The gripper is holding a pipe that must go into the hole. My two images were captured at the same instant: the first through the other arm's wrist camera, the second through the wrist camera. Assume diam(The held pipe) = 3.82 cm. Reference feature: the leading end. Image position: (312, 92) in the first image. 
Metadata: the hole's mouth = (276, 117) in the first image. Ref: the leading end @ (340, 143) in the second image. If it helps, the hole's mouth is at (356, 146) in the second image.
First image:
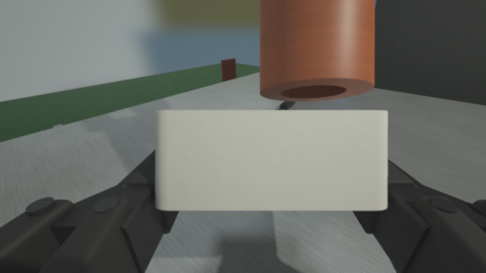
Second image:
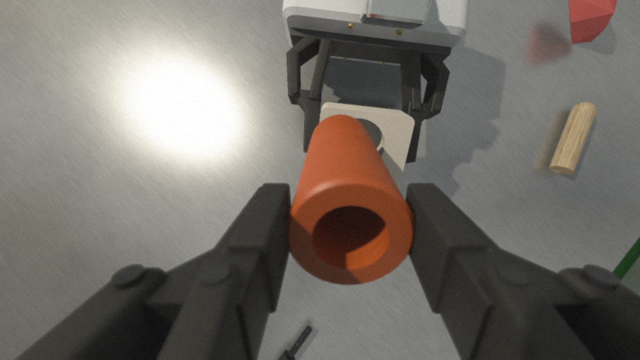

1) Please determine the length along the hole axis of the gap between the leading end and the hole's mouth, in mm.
9
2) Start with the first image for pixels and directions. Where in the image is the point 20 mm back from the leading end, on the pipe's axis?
(312, 38)
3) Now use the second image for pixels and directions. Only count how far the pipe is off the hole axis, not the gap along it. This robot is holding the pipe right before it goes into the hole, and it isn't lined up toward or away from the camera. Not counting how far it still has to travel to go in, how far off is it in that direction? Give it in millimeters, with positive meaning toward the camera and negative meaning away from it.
+7 mm
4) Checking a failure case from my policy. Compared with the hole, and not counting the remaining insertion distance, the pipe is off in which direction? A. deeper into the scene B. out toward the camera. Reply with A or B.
B
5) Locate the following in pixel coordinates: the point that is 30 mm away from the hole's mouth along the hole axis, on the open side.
(361, 161)
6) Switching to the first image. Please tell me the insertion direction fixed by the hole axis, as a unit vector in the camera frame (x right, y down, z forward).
[0.00, 1.00, 0.01]
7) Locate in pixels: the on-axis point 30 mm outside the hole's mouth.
(276, 38)
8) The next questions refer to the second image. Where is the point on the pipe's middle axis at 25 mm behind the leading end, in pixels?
(341, 156)
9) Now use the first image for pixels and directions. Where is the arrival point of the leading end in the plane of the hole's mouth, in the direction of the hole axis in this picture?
(312, 117)
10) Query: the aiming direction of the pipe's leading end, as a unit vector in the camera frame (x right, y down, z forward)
[0.00, 1.00, 0.01]
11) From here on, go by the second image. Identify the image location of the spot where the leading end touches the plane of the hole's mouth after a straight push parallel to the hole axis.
(339, 140)
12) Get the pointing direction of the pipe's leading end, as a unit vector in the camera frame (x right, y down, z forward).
[0.00, -0.40, 0.92]
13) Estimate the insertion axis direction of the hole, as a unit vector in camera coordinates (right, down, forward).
[0.00, -0.40, 0.92]
